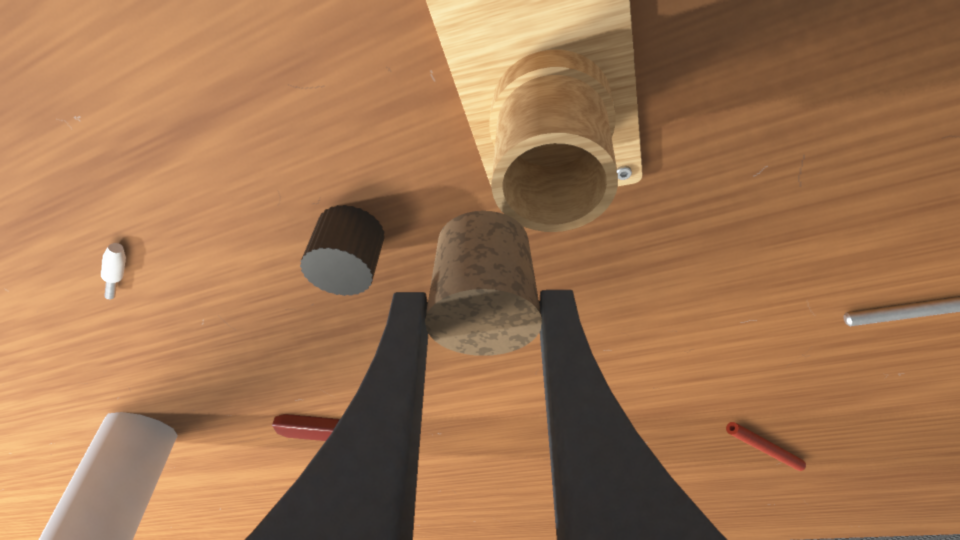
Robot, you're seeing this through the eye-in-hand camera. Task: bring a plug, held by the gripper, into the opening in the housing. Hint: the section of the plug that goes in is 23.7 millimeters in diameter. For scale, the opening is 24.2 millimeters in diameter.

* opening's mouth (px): (553, 187)
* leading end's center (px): (483, 243)
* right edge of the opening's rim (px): (606, 188)
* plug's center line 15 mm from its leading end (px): (483, 292)
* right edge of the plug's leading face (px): (528, 243)
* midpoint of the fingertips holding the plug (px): (483, 302)
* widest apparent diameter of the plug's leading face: 90 px
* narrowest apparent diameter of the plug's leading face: 62 px
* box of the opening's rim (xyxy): [502, 143, 606, 224]
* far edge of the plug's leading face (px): (484, 272)
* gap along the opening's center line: 7.1 mm
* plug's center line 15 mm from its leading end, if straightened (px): (478, 291)
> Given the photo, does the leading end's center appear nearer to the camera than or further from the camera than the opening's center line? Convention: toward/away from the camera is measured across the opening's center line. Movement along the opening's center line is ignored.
further
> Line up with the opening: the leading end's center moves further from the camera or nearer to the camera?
nearer
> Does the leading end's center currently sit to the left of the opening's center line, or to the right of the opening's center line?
left
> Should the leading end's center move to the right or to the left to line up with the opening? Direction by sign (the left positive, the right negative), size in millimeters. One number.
-16.4
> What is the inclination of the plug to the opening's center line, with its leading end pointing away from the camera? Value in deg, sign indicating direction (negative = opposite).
-1
